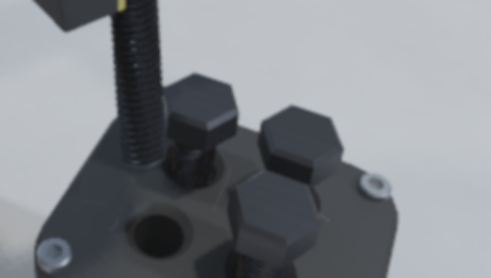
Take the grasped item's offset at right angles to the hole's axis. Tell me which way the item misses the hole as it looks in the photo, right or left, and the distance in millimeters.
Left, 3.6 millimeters
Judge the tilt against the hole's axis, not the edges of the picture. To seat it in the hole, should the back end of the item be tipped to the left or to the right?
right
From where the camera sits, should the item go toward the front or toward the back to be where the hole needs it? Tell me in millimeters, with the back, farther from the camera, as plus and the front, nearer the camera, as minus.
-3.3 mm
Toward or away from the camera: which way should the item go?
Toward the camera
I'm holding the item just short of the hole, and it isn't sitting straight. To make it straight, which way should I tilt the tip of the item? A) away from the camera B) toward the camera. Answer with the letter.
A
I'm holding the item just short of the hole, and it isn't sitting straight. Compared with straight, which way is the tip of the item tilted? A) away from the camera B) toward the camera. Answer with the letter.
B
